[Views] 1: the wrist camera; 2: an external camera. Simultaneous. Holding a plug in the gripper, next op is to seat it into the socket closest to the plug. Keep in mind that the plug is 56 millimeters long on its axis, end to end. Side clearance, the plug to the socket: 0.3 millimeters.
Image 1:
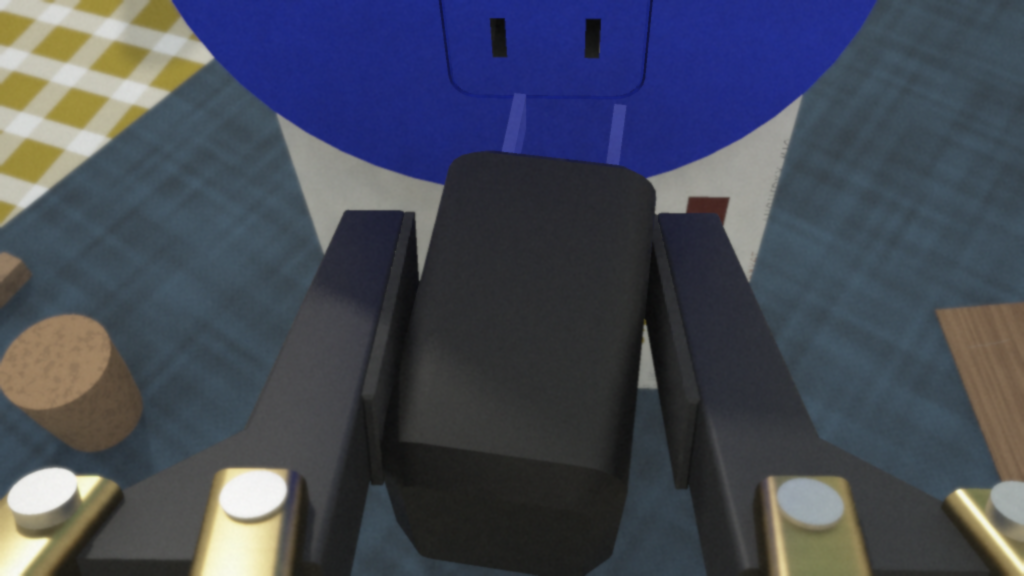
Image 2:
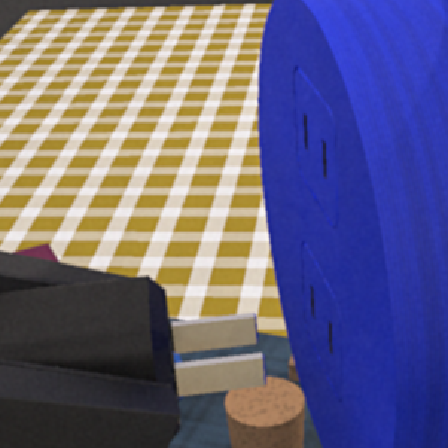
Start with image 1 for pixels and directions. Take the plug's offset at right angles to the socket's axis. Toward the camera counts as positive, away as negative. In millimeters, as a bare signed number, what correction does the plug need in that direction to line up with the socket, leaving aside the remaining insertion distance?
1.6
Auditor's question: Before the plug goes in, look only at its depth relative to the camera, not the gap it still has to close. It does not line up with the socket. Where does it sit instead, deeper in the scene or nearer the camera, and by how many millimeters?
Deeper in the scene, 1.6 mm
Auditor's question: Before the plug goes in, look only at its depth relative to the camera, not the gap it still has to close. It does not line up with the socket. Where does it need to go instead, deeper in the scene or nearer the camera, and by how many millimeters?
Nearer the camera, 1.6 mm
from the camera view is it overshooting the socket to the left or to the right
to the right
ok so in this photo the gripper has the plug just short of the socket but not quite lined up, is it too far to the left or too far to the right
too far to the right
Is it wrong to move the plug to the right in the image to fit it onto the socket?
Yes
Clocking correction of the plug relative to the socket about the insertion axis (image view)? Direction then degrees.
CCW 2 deg
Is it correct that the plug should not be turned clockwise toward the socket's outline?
Yes
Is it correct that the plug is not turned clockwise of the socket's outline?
No
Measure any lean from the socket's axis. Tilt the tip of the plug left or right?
Left
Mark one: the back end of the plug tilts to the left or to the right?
left
